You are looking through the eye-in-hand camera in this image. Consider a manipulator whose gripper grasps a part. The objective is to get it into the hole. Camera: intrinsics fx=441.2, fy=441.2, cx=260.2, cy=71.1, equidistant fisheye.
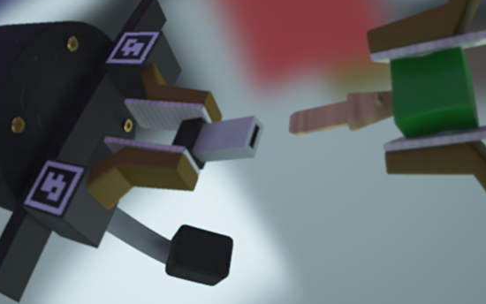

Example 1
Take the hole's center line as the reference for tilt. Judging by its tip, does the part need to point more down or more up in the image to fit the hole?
up

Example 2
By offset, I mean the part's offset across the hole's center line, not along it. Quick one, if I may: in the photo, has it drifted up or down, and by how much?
Up, 2 mm

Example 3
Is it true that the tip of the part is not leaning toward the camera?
No

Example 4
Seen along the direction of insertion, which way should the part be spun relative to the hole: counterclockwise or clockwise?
It should be spun clockwise.

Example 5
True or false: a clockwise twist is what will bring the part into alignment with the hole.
True

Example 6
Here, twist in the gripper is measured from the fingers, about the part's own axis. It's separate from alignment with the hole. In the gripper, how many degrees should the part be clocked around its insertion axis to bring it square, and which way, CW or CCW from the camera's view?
29° CCW

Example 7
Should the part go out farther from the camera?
No
